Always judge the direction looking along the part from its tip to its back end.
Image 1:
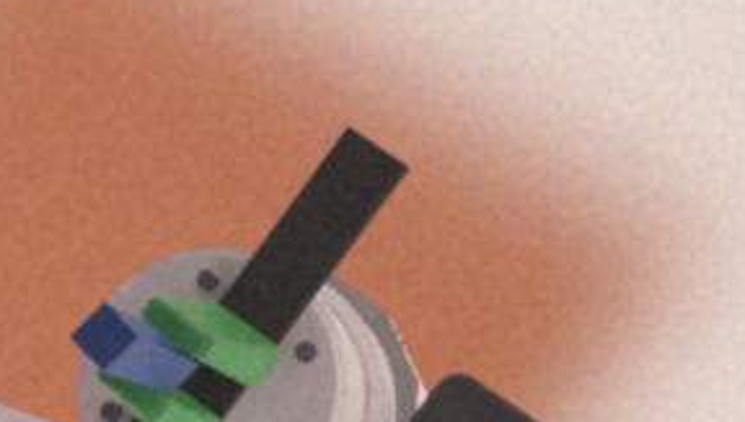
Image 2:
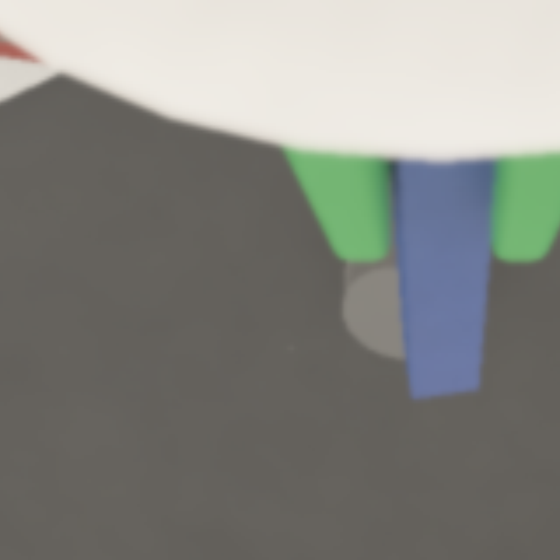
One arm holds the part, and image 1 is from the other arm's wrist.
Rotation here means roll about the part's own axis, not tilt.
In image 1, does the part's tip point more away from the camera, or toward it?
toward

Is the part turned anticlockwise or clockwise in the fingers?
clockwise

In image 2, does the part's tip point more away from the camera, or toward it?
away
